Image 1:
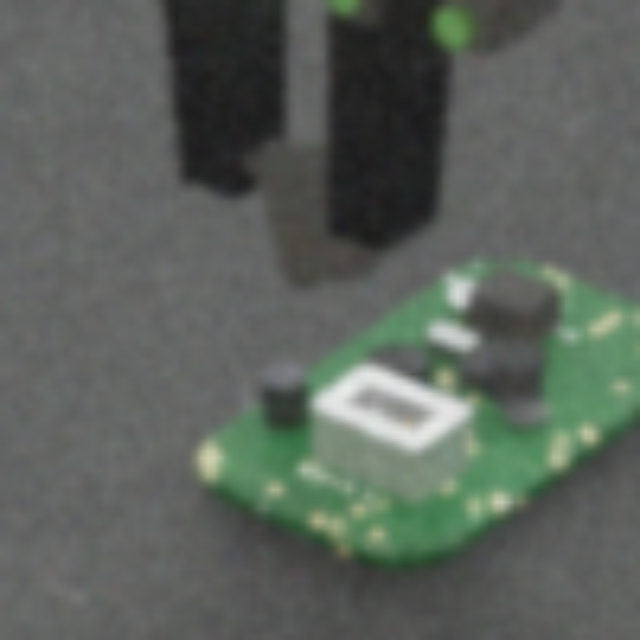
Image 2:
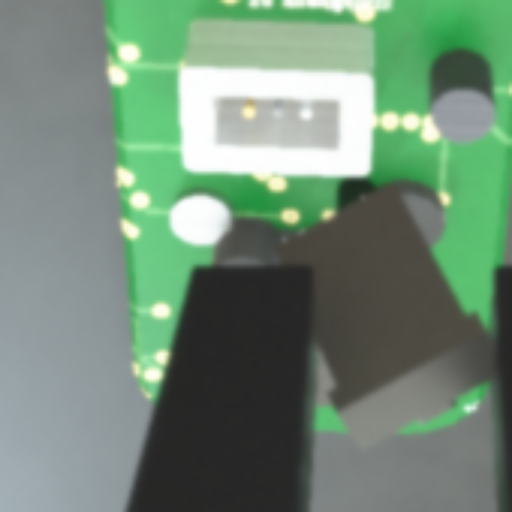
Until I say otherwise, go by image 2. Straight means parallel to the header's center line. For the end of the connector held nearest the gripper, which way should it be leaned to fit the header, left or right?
left
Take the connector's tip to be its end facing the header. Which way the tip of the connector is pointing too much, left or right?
It points too much to the left.
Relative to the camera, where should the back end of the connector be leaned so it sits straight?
Toward the camera
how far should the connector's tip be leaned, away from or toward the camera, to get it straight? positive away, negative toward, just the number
+3°
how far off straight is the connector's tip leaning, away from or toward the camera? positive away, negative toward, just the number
-3°
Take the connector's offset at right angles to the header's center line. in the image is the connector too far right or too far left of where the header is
too far right
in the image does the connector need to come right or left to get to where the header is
left
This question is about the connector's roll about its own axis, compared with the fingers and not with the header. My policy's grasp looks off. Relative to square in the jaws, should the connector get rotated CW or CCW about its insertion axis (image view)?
CW
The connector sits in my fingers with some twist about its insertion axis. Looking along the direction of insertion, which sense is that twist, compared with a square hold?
Counterclockwise
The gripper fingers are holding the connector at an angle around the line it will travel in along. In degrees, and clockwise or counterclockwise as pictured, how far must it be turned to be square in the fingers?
20 degrees, clockwise
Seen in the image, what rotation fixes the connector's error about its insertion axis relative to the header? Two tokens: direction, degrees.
clockwise 24
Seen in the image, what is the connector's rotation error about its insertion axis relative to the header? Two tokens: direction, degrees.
anticlockwise 24
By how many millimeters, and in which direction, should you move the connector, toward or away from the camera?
2.7 mm away from the camera
